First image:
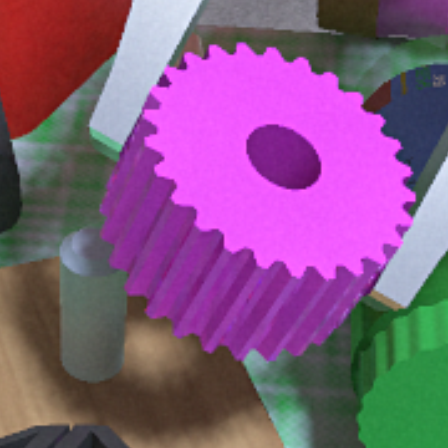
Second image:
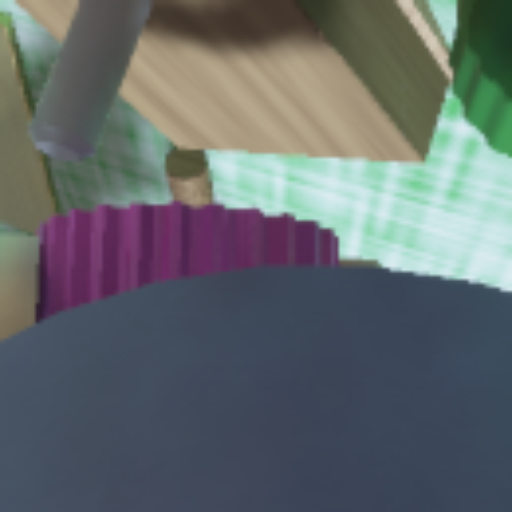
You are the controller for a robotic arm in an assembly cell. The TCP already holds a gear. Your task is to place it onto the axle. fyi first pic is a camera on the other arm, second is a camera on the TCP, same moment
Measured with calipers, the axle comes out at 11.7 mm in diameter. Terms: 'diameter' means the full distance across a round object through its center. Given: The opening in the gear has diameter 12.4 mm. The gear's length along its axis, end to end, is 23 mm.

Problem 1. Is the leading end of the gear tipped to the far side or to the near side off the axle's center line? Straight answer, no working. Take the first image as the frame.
far side
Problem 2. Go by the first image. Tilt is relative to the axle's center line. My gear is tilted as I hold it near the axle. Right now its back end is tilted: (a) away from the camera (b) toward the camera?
b
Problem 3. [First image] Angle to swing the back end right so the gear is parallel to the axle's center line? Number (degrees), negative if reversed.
-16
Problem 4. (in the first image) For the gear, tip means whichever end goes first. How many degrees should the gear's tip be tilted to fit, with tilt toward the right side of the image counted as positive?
16°
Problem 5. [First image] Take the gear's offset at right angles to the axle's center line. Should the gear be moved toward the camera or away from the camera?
away from the camera
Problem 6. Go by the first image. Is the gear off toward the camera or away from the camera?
toward the camera
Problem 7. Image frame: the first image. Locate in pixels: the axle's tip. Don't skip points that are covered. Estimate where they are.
[94, 243]
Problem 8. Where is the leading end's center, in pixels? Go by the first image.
[230, 245]
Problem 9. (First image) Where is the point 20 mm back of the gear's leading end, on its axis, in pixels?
[277, 168]
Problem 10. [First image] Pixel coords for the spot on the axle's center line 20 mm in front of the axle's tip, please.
[95, 153]
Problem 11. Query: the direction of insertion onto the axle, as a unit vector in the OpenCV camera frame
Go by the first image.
[-0.10, 0.58, 0.81]
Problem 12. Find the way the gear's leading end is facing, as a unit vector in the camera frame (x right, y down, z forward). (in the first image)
[-0.37, 0.46, 0.81]
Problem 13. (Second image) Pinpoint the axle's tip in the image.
[57, 151]
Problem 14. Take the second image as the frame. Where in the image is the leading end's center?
[182, 237]
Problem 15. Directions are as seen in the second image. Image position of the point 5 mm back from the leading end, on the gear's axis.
[181, 269]
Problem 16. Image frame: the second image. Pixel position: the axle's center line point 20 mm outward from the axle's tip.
[13, 264]
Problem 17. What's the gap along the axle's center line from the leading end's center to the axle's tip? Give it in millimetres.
7.1 mm
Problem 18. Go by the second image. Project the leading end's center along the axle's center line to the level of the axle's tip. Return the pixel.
[196, 196]
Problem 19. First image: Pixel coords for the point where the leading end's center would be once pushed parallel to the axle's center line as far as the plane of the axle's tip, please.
[226, 275]
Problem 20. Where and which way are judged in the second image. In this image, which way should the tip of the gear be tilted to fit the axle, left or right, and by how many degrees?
Right, 17 degrees
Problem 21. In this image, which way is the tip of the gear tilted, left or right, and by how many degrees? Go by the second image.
Left, 17 degrees
